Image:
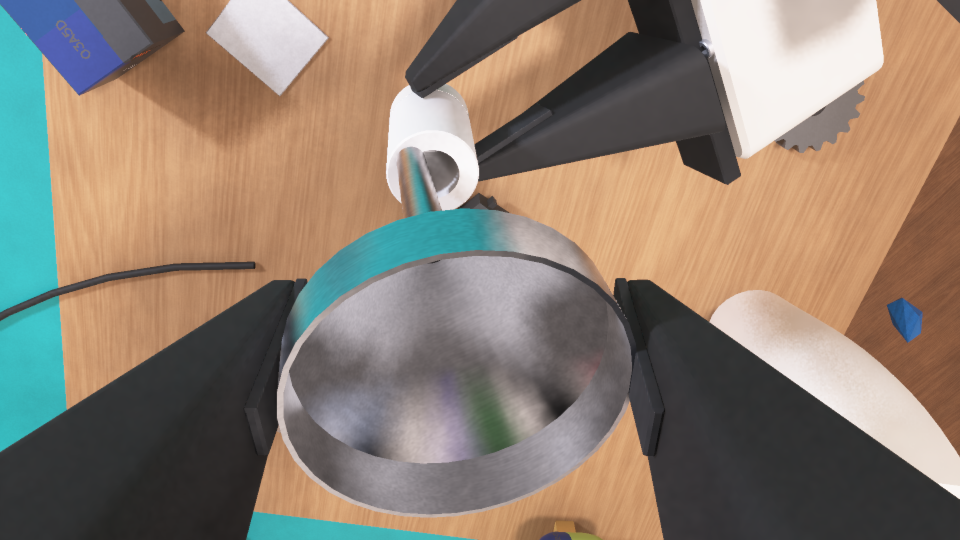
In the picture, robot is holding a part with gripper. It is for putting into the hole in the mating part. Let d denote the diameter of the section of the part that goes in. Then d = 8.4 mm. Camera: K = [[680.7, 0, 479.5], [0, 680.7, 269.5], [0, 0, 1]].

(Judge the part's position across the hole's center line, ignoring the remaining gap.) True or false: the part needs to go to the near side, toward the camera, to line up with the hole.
False
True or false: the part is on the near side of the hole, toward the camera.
True
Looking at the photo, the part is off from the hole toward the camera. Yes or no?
Yes
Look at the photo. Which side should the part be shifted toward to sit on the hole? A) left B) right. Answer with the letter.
B
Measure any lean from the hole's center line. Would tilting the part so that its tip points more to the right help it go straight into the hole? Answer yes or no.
yes
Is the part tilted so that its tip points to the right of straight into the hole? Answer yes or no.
no
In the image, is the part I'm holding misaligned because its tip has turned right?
No
